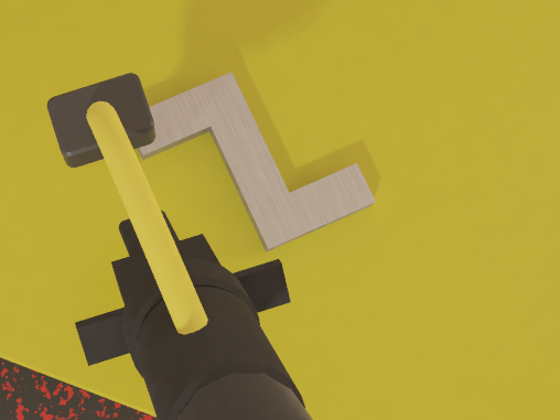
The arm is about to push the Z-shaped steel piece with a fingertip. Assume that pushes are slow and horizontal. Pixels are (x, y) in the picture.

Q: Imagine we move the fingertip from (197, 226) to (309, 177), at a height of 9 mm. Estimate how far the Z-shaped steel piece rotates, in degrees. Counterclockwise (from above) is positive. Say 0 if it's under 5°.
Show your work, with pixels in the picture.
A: In the picture, it goes mostly right.
The center of mass is at (248, 161).
The push's line passes below the center of mass.
Pushing right, below the center of mass, turns it counterclockwise.
Answer: 40
